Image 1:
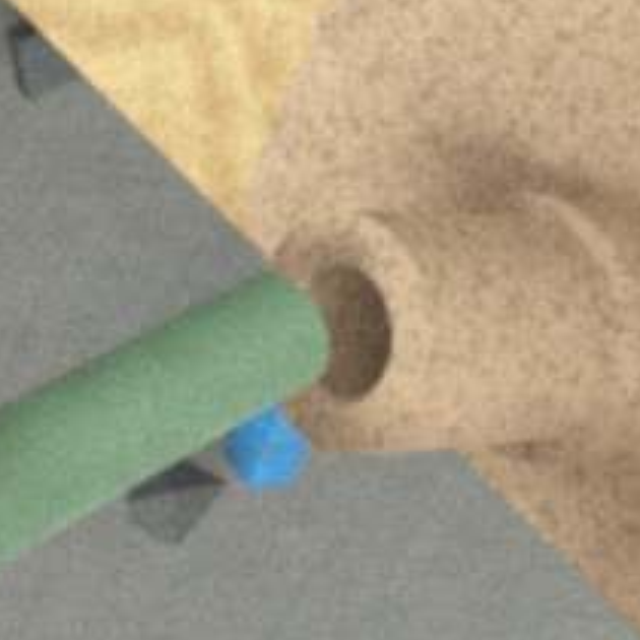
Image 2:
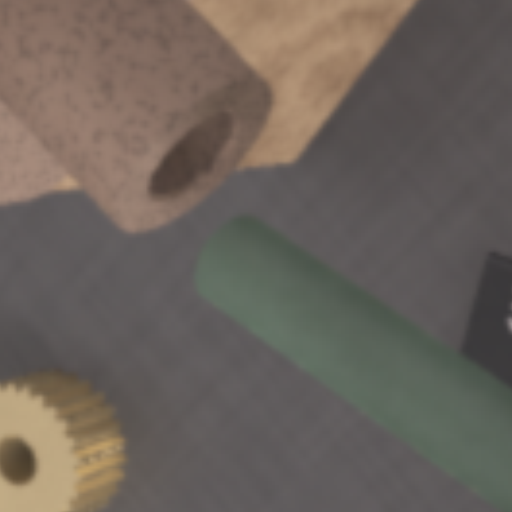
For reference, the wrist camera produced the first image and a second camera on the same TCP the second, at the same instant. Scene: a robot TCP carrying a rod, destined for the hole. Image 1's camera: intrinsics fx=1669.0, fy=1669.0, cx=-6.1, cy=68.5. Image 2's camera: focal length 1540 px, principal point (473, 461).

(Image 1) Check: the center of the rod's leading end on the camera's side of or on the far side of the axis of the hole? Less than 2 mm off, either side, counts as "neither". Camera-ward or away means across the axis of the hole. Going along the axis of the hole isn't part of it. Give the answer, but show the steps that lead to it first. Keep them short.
Image 1: tip at (283, 327), hole at (338, 331)
Image 2: tip at (231, 258), hole at (195, 156)
Let g be the gap along the axis, d the offset away from image 1's camera, and s the offset downward in image 1
s ≈ -0.4 mm
In image 1 it looks 4.1 mm out along the axis: 0.71 g + 0.71 d = 4.1
In image 2 it looks -4.1 mm across the axis (right is positive): 0.9 d + 0.44 s = -4.1
Solving: g = 10.1 mm, d = -4.4 mm
Answer: Camera's side

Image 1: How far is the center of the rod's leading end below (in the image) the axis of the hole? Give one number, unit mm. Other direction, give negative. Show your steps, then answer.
Tip at (283, 327), hole at (338, 331)
Gap along the axis ≈ 10.2 mm
Pushed straight in, it lands at (378, 324)
Its miss has a component of 5.6 px up in the image
Scale that way ≈ 12.59 px/mm
Offset = 5.6 / 12.59 = 0.4 mm
Answer: -0.4

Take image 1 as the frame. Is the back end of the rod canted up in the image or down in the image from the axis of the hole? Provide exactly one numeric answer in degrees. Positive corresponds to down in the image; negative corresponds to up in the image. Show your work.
Tip at (283, 327)
20 mm back along its center line: (86, 436)
If it were straight, that would be at (71, 332)
The difference has a component of 104.3 px down in the image
At about 14.64 px/mm, that's 104.3 / 14.64 = 7.1 mm
Its back end leans asin(7.1 / 20) = 21° that way, so its tip points up in the image
Answer: 21
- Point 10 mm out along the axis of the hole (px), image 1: (246, 334)
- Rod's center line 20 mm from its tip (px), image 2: (383, 364)
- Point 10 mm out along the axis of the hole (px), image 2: (265, 229)
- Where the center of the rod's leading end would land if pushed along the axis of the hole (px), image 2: (159, 182)
